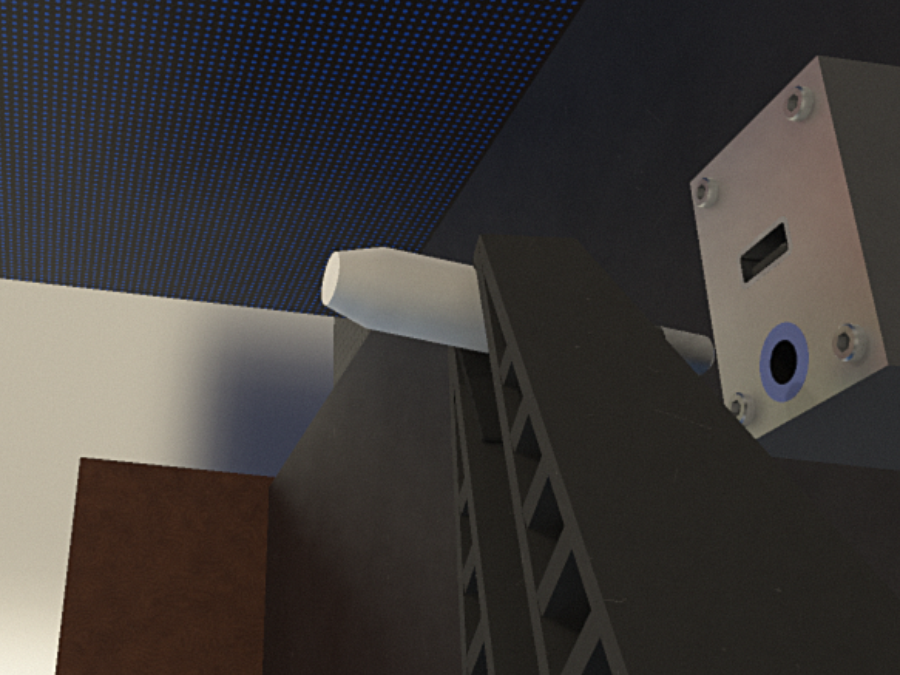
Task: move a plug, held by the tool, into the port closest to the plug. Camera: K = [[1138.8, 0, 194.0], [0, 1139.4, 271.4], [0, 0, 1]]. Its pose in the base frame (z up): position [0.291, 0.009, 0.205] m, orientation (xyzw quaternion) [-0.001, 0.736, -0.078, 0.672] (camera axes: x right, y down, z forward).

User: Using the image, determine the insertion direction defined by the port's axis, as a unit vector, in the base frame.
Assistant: [0.00, 0.00, -1.00]

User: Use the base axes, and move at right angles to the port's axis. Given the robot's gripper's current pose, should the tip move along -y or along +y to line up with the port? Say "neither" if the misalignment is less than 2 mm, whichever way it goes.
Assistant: neither

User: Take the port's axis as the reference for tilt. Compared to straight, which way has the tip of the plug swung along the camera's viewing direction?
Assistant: Away from the camera

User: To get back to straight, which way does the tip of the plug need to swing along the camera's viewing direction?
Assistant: Toward the camera

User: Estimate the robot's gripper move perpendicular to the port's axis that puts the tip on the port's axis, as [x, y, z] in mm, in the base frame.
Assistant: [-1.6, -0.5, 0.0]

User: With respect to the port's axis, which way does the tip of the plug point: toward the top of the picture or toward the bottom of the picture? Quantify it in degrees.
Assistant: down, 5 degrees

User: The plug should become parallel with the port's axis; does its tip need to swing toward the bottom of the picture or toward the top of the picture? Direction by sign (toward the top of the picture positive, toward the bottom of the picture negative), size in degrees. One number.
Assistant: 5

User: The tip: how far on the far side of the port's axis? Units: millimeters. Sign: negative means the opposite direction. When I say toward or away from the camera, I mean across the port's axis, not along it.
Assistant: 1.5

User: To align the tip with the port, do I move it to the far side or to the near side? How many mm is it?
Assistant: near side, 1.5 mm

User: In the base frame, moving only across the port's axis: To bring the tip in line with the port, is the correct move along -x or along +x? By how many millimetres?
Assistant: -x, 1.6 mm
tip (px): (705, 357)
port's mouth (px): (783, 362)
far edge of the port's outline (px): (770, 360)
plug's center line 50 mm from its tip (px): (404, 293)
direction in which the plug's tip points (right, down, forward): [0.97, 0.20, 0.14]
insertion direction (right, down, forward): [0.99, 0.12, 0.08]
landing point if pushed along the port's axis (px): (777, 365)
